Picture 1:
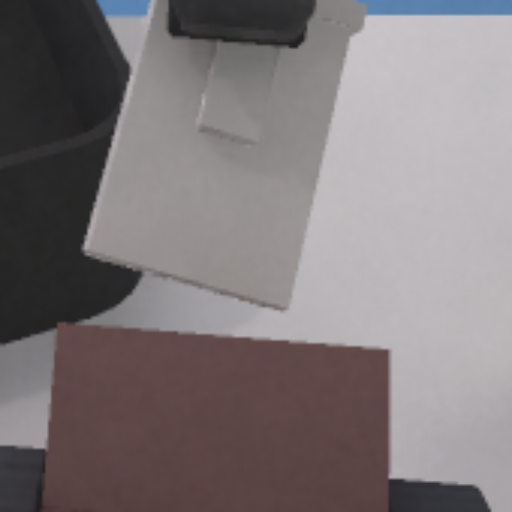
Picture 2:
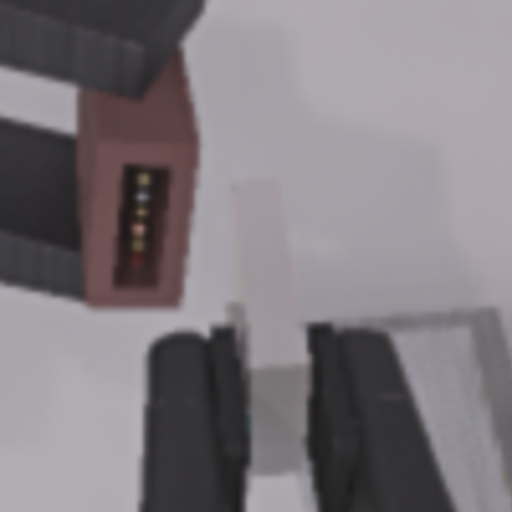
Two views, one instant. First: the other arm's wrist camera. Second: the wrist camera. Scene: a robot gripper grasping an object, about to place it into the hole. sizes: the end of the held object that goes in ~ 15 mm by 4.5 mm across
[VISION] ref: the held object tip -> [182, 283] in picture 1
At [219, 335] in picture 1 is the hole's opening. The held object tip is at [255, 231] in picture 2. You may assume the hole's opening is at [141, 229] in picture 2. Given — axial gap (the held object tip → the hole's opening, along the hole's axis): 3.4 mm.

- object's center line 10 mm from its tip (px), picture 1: [216, 147]
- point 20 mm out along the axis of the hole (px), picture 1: [234, 30]
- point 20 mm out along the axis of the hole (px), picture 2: [156, 358]
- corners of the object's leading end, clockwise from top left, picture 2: [231, 179], [278, 175], [278, 280], [233, 283]
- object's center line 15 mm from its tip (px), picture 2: [270, 350]
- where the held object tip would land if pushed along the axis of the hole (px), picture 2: [251, 212]
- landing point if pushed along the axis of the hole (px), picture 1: [179, 332]

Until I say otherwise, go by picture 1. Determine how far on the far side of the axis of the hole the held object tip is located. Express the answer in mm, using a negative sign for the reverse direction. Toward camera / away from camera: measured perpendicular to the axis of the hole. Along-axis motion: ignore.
11

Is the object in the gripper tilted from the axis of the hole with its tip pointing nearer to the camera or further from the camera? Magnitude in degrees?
further, 1°

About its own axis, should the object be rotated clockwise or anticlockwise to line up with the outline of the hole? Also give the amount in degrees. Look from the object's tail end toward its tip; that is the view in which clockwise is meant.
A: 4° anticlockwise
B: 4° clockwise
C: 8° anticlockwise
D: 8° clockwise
D

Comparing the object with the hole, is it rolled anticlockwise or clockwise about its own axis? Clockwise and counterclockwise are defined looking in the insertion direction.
anticlockwise

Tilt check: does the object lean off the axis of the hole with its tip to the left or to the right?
left

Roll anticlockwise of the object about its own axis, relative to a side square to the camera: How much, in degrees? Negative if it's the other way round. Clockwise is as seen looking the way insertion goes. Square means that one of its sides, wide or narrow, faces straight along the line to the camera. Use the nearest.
9

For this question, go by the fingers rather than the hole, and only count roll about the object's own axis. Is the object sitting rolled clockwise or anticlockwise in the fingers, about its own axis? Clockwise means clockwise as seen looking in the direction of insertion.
anticlockwise

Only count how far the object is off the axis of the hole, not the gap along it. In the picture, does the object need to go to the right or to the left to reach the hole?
It needs to go to the right.
